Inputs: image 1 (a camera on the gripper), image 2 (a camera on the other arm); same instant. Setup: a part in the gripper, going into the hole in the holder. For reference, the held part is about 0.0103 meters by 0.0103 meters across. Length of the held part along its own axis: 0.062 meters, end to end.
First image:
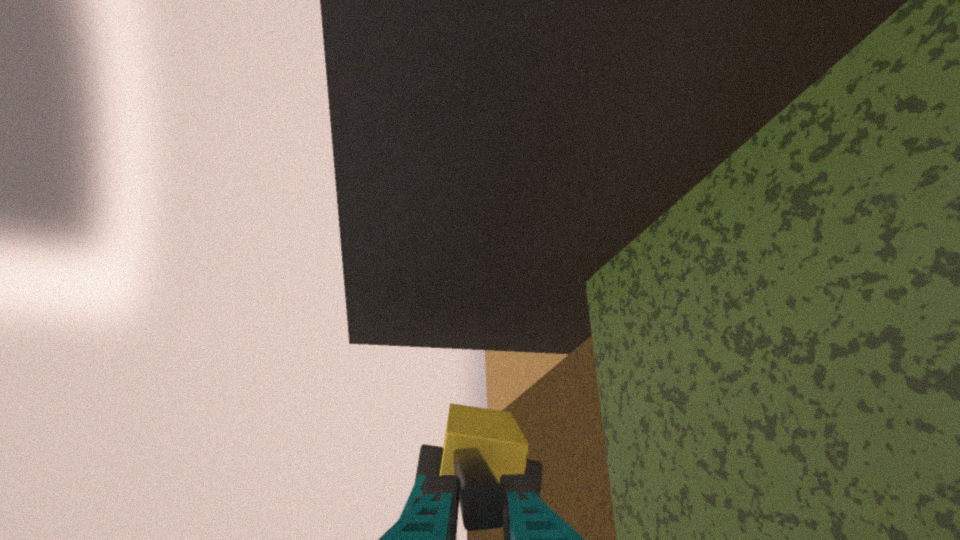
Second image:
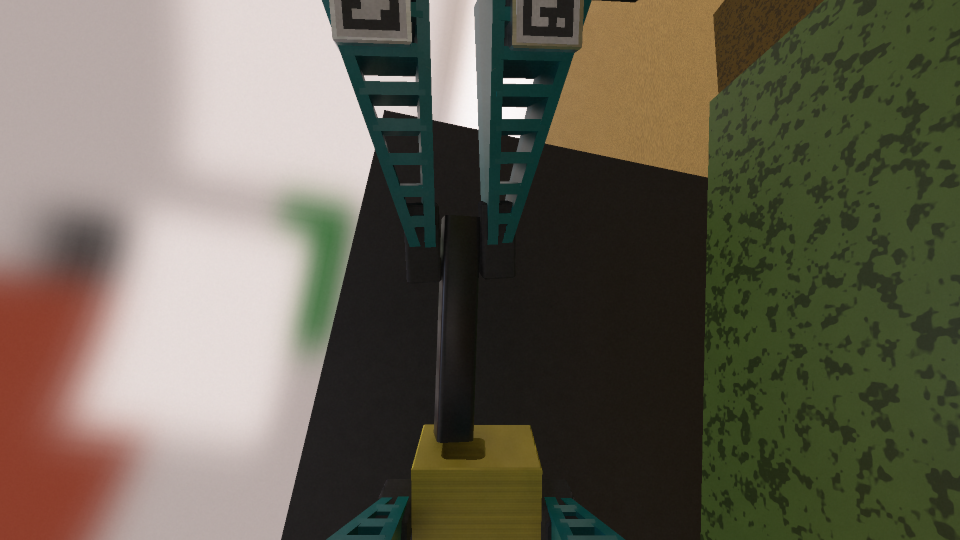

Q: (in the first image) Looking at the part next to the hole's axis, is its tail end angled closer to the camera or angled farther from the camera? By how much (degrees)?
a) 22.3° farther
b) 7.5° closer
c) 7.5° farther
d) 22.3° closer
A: b
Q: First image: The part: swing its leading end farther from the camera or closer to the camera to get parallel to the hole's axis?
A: closer
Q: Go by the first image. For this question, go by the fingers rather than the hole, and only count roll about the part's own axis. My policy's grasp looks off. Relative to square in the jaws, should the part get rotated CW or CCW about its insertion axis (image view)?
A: CW
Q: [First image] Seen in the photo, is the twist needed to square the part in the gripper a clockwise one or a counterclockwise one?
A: It's a clockwise twist.
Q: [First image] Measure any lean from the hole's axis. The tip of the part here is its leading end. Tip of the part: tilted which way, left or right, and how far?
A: 3.3° to the left
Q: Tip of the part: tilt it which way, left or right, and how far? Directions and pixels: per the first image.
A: 3.3° to the right
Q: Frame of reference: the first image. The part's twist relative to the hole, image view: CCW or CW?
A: CCW
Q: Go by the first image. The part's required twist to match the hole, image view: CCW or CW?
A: CW
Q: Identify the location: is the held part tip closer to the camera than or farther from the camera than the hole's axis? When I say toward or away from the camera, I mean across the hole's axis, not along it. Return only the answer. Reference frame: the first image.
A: closer
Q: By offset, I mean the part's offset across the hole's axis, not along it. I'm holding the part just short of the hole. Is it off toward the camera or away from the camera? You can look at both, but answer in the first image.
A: It's off toward the camera.
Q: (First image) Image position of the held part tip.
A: [466, 462]
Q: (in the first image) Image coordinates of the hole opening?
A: [473, 475]
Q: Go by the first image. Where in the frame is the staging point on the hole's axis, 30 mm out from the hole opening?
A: [475, 508]
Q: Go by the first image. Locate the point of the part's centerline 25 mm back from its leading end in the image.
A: [471, 475]
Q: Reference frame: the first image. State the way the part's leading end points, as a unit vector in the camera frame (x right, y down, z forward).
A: [-0.09, 0.25, 0.96]
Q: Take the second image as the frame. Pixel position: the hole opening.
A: [463, 448]
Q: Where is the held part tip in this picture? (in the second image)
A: [453, 435]
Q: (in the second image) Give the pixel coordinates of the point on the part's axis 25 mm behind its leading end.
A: [456, 347]
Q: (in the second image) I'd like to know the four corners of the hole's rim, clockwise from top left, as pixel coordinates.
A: [443, 437], [484, 437], [485, 459], [440, 459]
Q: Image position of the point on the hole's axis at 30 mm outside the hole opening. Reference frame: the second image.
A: [464, 340]
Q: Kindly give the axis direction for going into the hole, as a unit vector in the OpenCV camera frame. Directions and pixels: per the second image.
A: [-0.01, 1.00, 0.10]
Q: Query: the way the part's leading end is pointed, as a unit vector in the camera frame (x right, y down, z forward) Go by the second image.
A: [-0.03, 1.00, -0.04]
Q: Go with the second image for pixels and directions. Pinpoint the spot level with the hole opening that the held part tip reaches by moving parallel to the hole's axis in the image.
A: [453, 439]
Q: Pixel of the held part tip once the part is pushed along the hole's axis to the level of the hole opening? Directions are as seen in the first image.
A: [466, 461]
